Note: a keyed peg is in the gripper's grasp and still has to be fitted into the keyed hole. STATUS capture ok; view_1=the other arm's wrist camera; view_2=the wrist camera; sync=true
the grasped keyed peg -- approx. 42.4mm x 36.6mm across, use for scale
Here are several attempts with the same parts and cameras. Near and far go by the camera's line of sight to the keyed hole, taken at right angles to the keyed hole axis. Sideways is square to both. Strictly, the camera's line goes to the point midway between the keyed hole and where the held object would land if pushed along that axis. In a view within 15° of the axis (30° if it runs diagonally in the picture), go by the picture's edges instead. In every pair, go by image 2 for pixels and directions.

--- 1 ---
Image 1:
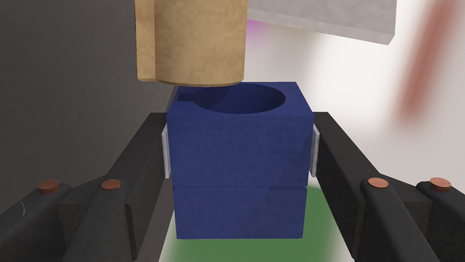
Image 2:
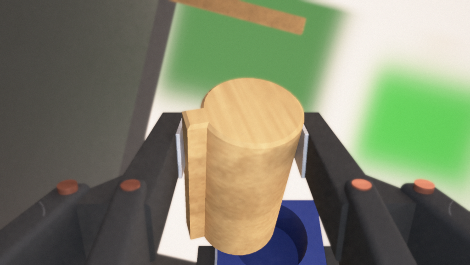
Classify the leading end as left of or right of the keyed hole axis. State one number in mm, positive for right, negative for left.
-17.2

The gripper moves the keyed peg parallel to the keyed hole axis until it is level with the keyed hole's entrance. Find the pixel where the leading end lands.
[236, 225]

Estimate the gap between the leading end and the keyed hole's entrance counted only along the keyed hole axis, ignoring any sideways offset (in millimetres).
5.4 mm

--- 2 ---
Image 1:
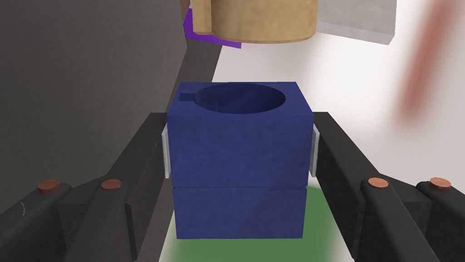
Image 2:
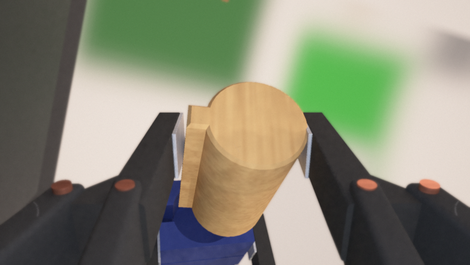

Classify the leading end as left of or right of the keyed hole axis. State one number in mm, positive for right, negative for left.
+9.6

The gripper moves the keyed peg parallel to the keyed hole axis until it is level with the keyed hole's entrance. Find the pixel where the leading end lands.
[220, 218]

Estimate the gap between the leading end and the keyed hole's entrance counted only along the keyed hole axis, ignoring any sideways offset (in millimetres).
25.1 mm

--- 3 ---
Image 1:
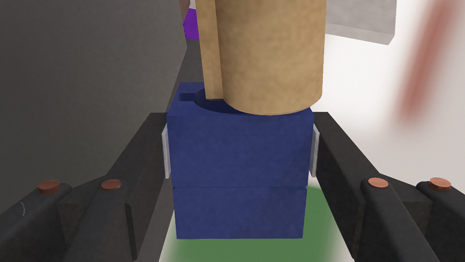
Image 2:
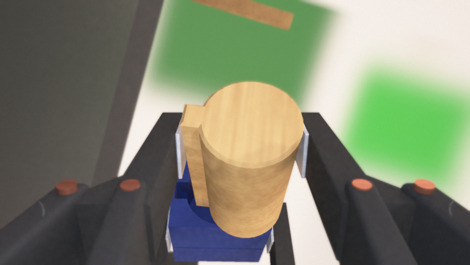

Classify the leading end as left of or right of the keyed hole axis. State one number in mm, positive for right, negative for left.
+13.0

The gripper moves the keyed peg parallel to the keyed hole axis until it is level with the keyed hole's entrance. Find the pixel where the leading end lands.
[244, 205]

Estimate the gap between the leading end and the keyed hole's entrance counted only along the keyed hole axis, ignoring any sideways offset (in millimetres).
3.1 mm

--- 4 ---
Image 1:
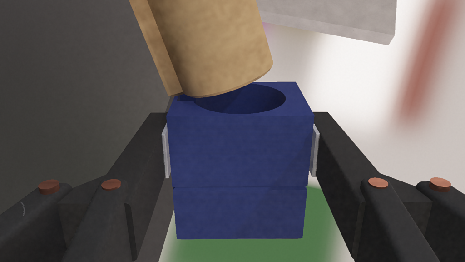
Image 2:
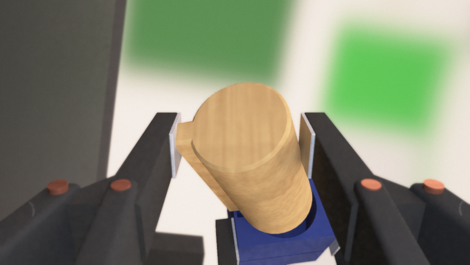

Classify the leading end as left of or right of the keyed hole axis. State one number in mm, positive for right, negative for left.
-3.7

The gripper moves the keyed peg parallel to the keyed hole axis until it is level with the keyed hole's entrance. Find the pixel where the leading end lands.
[274, 203]

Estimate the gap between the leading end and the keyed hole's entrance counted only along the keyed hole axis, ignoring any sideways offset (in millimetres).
7.2 mm
